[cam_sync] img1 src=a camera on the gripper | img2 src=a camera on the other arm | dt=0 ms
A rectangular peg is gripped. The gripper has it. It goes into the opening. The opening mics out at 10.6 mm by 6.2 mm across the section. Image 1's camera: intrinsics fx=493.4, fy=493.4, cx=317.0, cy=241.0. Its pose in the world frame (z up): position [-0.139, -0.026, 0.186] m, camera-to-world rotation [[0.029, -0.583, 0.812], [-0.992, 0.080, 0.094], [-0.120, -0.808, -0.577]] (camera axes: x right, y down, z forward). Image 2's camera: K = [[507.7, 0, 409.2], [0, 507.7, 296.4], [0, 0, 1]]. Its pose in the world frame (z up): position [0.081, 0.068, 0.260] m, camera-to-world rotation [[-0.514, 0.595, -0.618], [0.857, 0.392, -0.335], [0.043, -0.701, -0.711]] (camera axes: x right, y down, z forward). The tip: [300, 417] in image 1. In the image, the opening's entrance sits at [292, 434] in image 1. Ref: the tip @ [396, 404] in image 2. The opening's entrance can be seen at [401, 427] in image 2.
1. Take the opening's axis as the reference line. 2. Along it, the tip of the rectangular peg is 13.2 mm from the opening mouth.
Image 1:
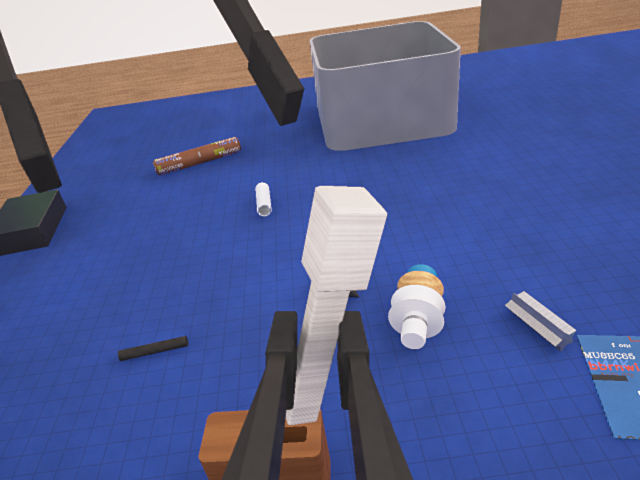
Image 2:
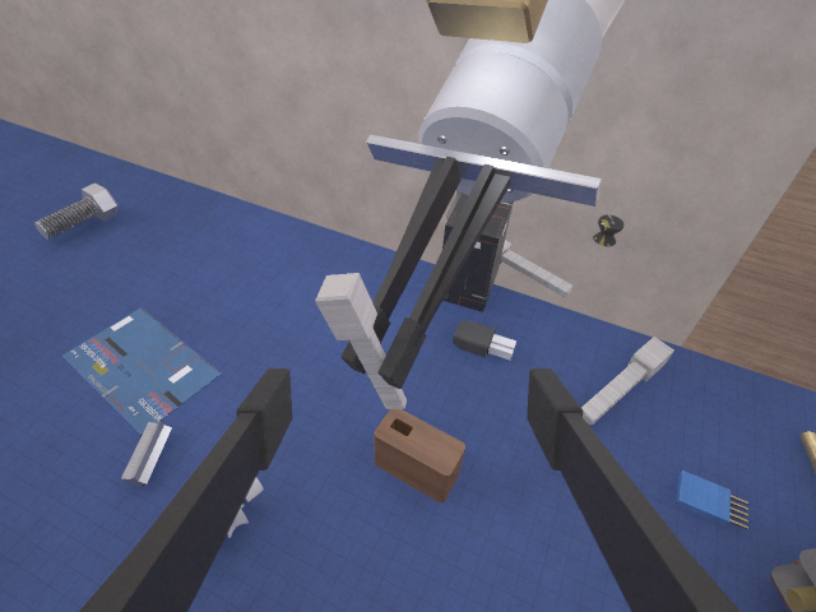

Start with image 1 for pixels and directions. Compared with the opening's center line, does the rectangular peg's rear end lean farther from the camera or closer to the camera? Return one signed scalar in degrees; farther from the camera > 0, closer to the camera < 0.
+2
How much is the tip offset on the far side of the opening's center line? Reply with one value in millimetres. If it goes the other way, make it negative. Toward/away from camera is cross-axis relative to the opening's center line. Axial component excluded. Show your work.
Image 1: tip at [300, 417], opening at [292, 434]
Image 2: tip at [396, 404], opening at [401, 427]
Let g be the gap along the axis, d the offset away from image 1's camera, and s the offset to the right in image 1
s ≈ 4.1 mm
In image 1 it looks 4.3 mm out along the axis: 0.57 g + 0.82 d - 0.02 s = 4.3
In image 2 it looks 10.6 mm out along the axis: 0.5 g - 0.84 d + 0.19 s = 10.6
Solving: g = 13.2 mm, d = -3.8 mm
So: -3.8
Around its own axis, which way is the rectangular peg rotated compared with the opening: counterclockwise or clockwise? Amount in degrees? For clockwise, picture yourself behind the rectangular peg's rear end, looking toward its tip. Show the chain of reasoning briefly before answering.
Across its tip, its midline runs from [287, 419] to [312, 415]
Matched to the opening, that would run from [287, 415] to [313, 419]
So it's rolled about 19° counterclockwise
So: counterclockwise, 19 deg
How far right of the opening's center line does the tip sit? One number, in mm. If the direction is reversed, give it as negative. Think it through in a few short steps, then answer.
Tip at [300, 417], opening at [292, 434]
Gap along the axis ≈ 13.2 mm
Pushed straight in, it lands at [305, 440]
Its miss has a component of 11.8 px right
Scale that way ≈ 2.86 px/mm
Offset = 11.8 / 2.86 = 4.1 mm
So: +4.1
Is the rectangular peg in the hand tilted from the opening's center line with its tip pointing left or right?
left
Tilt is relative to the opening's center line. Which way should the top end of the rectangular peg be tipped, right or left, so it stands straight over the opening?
It should be tipped left.
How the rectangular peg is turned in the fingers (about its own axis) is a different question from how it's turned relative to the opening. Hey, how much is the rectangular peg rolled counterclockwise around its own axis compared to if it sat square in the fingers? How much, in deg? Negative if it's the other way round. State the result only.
+18
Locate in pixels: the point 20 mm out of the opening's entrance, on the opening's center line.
[283, 399]
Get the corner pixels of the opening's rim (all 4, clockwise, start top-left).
[278, 427], [307, 425], [306, 441], [276, 443]
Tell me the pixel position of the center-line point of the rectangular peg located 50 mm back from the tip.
[328, 296]
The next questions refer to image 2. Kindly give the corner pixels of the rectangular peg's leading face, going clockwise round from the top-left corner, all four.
[389, 400], [406, 400], [404, 408], [387, 408]
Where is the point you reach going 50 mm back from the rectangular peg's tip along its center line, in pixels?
[363, 338]
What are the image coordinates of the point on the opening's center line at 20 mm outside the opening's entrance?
[402, 405]
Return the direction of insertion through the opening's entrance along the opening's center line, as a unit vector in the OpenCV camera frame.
[-0.04, 0.70, 0.71]
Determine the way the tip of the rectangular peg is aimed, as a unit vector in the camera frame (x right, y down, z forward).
[0.27, 0.71, 0.65]
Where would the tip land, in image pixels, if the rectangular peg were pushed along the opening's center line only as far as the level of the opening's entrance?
[395, 418]
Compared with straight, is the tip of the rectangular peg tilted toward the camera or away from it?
The tip is tilted 2° toward the camera.
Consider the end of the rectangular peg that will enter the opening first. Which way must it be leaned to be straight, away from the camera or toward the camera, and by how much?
Away from the camera, 2°
